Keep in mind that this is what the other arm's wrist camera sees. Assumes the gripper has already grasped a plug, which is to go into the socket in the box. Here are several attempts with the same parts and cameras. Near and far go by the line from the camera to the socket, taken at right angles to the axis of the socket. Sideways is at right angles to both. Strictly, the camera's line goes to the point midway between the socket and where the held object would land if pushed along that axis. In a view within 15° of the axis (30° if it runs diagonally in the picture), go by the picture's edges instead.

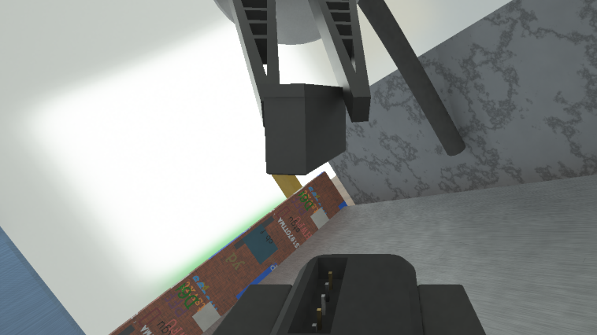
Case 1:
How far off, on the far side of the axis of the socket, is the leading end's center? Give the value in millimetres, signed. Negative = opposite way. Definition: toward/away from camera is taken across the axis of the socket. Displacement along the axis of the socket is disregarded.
-2
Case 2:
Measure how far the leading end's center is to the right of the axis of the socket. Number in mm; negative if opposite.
-1
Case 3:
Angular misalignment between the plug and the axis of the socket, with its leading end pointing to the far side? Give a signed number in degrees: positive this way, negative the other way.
-3
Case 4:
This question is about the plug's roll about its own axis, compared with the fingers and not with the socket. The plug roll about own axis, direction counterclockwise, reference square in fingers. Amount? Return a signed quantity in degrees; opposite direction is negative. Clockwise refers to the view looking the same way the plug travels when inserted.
-25
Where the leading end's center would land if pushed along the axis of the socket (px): (319, 294)

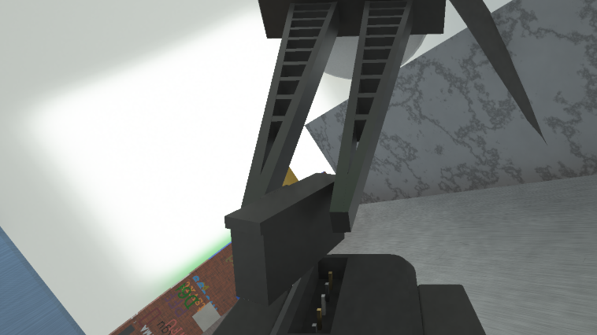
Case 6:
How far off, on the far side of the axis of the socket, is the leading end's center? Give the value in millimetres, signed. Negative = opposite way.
-4
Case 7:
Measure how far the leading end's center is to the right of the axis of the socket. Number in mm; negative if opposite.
-4
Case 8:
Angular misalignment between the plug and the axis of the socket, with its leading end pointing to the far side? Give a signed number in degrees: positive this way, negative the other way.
0
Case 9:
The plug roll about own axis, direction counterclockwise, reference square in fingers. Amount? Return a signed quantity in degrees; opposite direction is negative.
-22
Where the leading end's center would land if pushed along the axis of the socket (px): (300, 304)

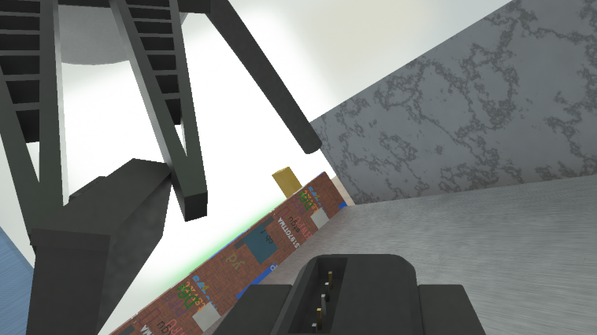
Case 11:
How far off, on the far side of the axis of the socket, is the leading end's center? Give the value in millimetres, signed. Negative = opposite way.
-4
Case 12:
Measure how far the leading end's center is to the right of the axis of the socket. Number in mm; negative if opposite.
-33
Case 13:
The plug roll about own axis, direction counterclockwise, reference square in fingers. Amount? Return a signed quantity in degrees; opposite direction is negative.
-26

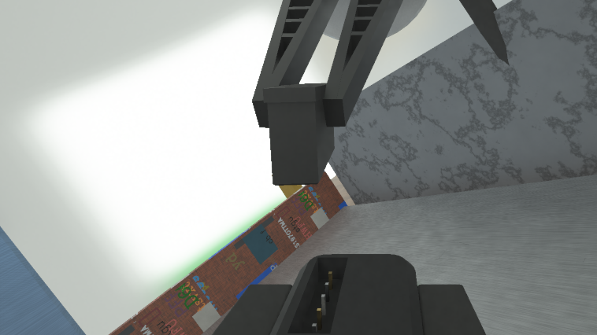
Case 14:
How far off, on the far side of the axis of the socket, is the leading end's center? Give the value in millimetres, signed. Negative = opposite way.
-5
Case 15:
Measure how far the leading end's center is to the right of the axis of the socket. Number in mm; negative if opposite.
-1
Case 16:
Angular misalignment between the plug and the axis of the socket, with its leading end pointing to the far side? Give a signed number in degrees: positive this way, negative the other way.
0
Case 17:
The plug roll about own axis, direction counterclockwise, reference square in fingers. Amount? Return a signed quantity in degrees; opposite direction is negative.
4
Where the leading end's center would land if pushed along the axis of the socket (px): (317, 306)

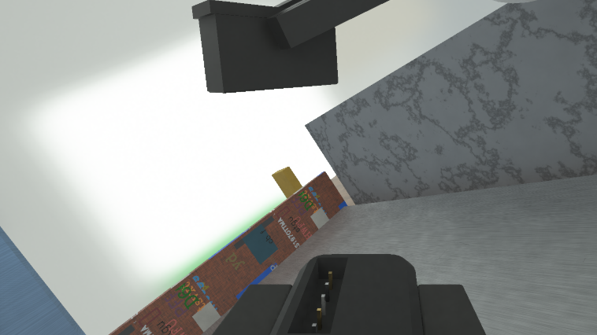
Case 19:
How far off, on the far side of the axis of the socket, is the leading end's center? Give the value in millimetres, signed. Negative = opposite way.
2
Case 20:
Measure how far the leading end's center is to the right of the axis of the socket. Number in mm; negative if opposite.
-6
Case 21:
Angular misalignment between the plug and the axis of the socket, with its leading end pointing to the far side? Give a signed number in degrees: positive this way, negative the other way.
1
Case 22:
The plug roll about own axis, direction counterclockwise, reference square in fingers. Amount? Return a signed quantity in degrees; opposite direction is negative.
0
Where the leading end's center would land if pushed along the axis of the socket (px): (291, 288)

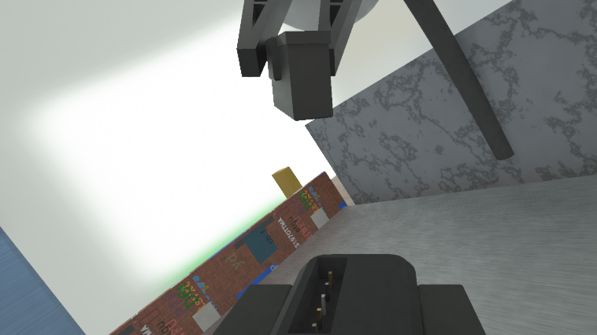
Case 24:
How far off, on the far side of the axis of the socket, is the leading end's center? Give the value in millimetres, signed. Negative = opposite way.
3
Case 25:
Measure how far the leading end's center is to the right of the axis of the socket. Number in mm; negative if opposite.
-3
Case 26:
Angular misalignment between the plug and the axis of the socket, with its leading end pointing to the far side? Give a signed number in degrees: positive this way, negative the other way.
2
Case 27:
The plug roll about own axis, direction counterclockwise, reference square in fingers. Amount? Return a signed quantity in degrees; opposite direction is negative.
18
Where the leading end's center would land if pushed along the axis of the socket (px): (309, 283)

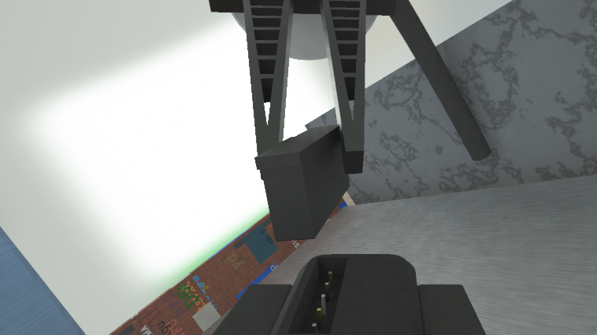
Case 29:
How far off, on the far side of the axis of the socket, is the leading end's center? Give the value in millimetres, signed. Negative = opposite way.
-3
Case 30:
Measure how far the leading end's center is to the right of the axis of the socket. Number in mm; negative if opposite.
0
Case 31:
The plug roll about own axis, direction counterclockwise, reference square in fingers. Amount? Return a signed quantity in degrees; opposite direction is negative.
-20
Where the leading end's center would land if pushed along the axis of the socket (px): (323, 297)

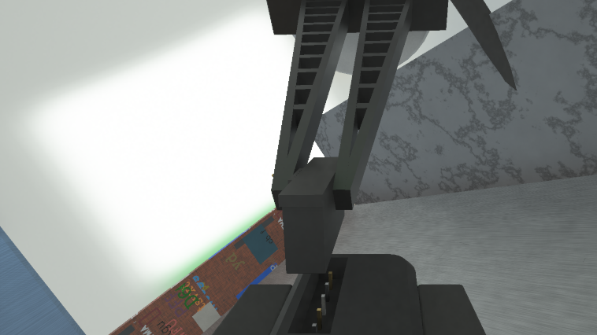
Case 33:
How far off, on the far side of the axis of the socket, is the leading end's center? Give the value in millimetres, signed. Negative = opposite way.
0
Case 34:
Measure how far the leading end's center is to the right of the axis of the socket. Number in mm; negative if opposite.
0
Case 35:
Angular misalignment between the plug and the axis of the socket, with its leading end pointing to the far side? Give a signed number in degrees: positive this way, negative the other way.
0
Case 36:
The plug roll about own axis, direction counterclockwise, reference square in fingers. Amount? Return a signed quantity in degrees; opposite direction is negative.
0
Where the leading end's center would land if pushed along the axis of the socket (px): (322, 289)
